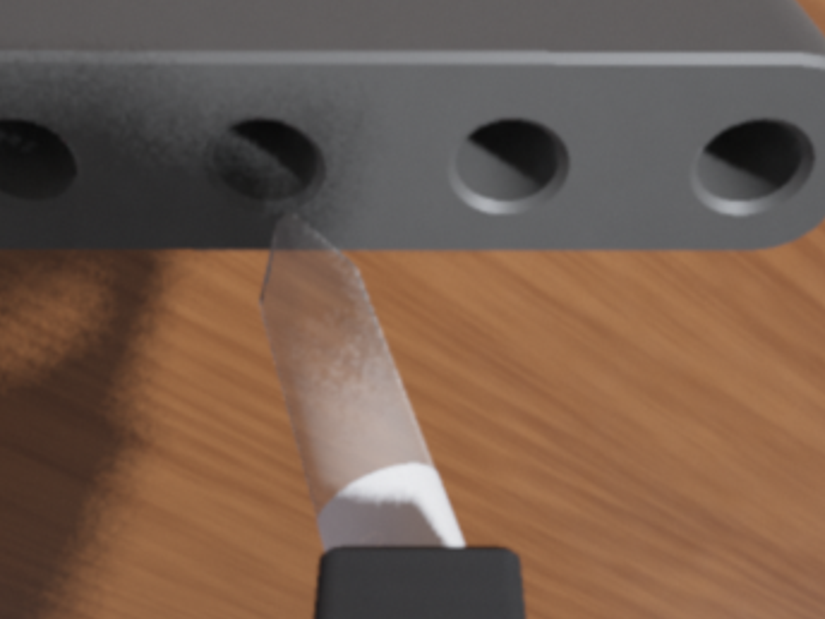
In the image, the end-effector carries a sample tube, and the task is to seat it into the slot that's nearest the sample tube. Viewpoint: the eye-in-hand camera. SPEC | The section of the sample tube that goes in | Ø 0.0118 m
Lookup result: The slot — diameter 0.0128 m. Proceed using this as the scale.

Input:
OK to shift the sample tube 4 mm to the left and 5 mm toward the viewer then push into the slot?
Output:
Not yet. Tilt the sample tube's rear end 22 deg to the left and 3 deg toward the viewer, pivoting on its leading end. Then make that move, and slide it straight in.

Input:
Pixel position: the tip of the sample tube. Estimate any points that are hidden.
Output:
(288, 222)

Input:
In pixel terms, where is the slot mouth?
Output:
(264, 166)

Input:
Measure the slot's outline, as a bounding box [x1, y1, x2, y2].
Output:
[211, 124, 316, 206]

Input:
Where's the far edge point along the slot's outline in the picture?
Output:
(256, 205)

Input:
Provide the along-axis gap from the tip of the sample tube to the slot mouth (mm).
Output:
3 mm

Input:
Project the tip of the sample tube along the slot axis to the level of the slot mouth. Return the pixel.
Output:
(291, 204)
